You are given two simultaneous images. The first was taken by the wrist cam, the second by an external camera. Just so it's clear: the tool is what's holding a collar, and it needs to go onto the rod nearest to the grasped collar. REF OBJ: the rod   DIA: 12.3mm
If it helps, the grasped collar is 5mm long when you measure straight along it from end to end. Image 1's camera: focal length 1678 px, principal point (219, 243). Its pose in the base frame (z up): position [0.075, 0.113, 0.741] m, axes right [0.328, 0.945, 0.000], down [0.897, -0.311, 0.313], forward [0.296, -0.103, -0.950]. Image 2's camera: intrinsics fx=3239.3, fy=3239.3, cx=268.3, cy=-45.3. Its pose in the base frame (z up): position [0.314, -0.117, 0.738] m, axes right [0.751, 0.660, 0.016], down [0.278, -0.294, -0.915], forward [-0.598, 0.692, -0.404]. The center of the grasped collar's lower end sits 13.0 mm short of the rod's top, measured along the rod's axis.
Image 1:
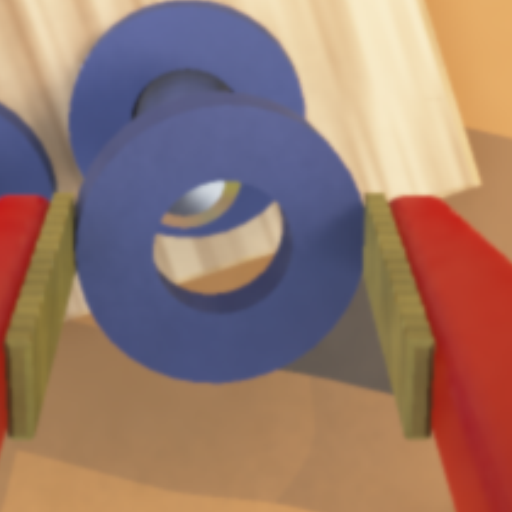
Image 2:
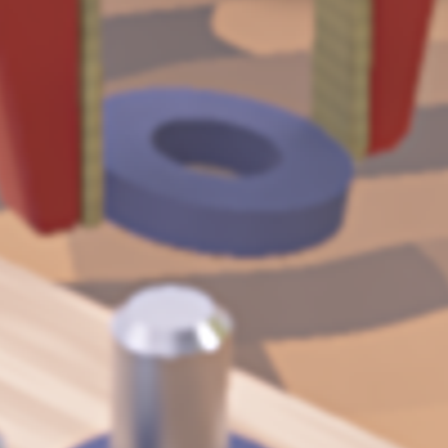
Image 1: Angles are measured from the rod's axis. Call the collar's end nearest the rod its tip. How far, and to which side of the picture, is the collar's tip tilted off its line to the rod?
9° to the left
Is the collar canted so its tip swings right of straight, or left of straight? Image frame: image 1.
Left
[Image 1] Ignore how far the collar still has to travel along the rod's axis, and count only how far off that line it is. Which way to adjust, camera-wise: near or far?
Near.
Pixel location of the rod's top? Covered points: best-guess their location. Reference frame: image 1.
(183, 177)
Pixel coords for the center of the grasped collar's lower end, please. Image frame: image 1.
(214, 229)
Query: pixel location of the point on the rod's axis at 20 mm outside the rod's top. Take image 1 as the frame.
(179, 236)
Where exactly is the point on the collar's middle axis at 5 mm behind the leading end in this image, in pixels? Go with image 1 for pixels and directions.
(222, 247)
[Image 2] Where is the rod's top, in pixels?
(170, 308)
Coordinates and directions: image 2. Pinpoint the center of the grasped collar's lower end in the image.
(207, 195)
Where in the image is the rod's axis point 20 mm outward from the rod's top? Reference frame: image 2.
(171, 133)
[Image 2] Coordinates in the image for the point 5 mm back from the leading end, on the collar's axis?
(215, 150)
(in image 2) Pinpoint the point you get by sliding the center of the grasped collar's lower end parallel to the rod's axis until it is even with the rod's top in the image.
(206, 308)
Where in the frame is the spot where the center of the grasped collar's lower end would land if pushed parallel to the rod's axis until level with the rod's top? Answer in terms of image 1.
(215, 192)
